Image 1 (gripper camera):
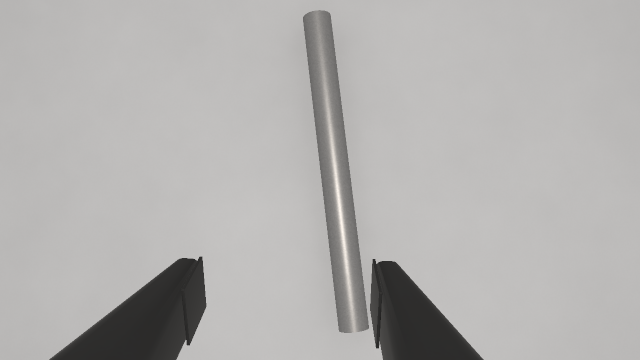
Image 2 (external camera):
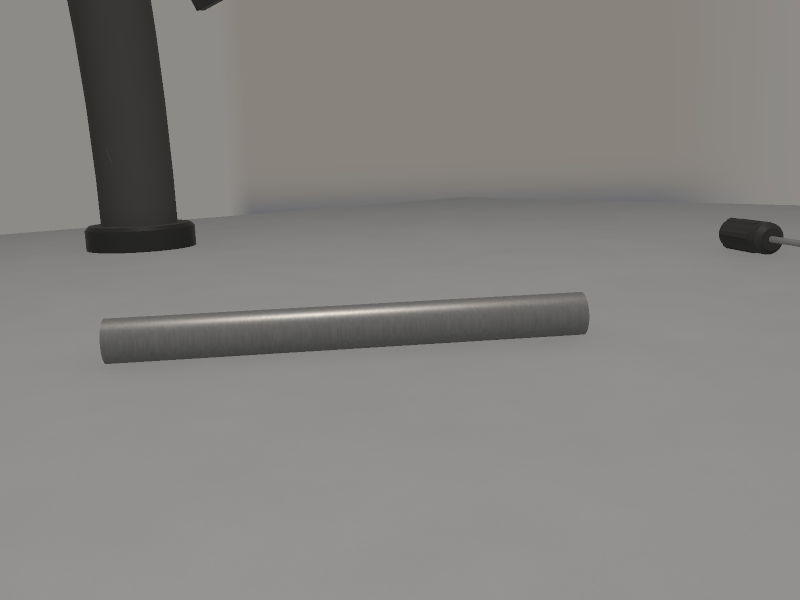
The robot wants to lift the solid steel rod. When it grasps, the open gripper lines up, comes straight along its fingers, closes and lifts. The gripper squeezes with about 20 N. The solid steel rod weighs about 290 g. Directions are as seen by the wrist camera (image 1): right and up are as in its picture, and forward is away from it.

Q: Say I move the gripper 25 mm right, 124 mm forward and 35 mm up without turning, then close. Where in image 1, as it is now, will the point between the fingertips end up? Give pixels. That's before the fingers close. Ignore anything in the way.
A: [349, 168]

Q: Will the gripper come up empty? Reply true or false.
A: false

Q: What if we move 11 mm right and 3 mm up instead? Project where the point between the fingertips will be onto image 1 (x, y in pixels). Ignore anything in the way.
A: [328, 273]

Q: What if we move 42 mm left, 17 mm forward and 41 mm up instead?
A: [158, 140]

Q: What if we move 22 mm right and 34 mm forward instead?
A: [357, 261]

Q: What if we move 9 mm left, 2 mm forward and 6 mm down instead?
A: [255, 302]

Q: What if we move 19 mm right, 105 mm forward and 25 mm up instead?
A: [340, 185]
